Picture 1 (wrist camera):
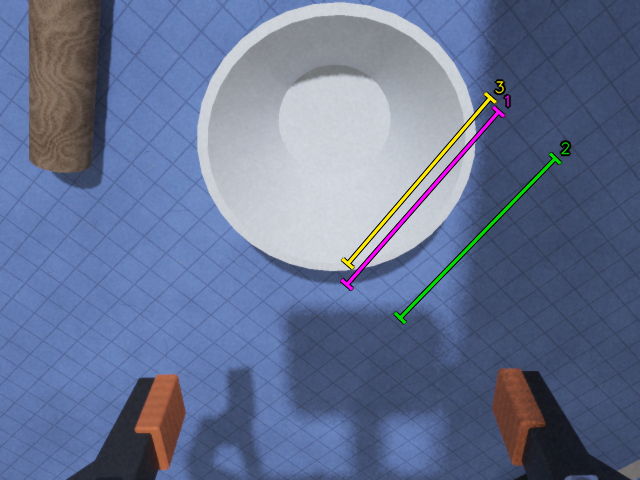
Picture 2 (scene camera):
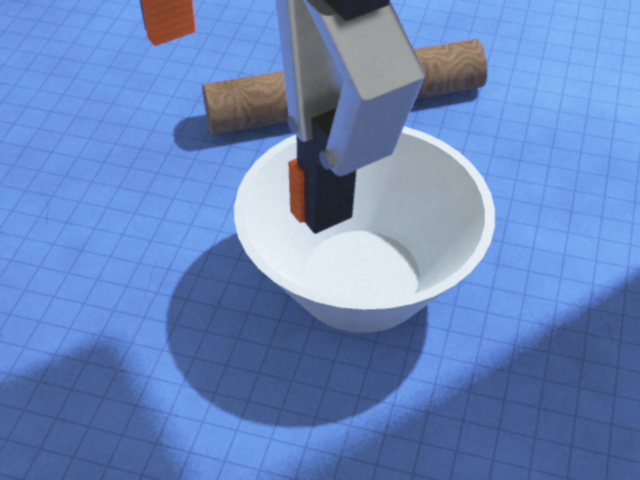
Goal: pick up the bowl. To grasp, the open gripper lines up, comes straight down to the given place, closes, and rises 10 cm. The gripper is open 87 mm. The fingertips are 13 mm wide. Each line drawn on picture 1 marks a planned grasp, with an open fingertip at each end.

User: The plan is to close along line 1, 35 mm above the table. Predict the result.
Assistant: It slips out as the fingers close.
